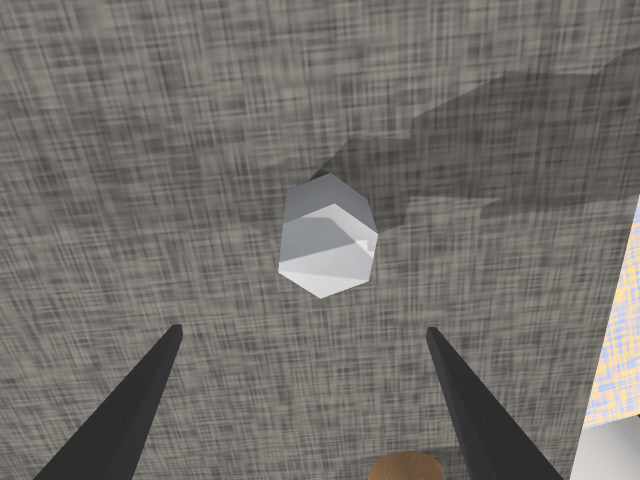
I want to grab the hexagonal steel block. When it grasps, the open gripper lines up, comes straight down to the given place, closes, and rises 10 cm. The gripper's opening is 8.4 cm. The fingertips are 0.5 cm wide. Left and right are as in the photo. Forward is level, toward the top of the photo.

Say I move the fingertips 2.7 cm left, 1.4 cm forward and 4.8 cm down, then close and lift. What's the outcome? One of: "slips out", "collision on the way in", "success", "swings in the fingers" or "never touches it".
collision on the way in

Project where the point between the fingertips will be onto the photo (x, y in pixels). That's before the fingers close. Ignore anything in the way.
(242, 235)
